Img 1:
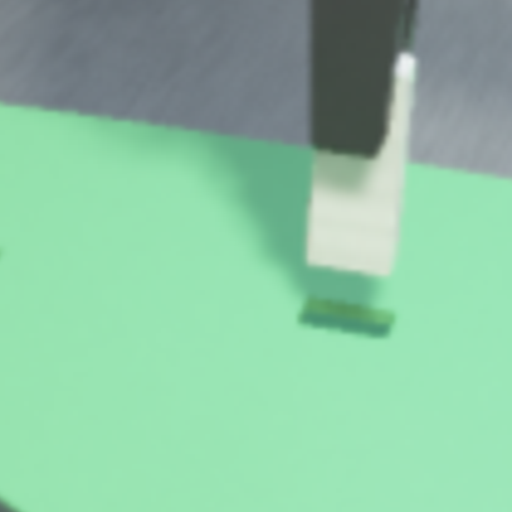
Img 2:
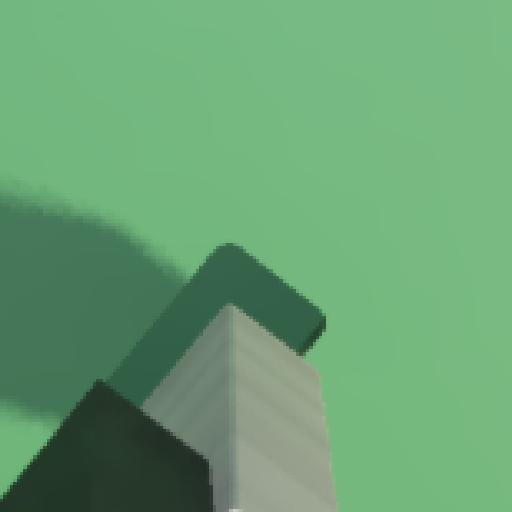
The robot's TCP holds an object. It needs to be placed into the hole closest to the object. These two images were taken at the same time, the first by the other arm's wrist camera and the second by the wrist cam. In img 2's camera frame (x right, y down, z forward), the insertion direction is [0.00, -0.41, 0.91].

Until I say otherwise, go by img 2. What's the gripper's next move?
It's lined up and straight, so push it straight in.
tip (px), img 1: (352, 258)
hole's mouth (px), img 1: (346, 318)
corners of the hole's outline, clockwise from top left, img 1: (306, 296), (398, 312), (387, 340), (294, 324)
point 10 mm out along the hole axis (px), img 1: (352, 254)
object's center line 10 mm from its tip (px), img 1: (357, 192)
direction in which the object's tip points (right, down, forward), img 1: [0.00, 0.77, 0.63]
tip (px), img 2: (210, 414)
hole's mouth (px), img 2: (210, 361)
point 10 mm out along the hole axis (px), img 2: (211, 419)
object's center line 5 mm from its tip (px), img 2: (210, 446)
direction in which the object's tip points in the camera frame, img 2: [0.00, -0.41, 0.91]
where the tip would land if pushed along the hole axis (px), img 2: (210, 360)
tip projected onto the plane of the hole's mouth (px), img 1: (347, 317)
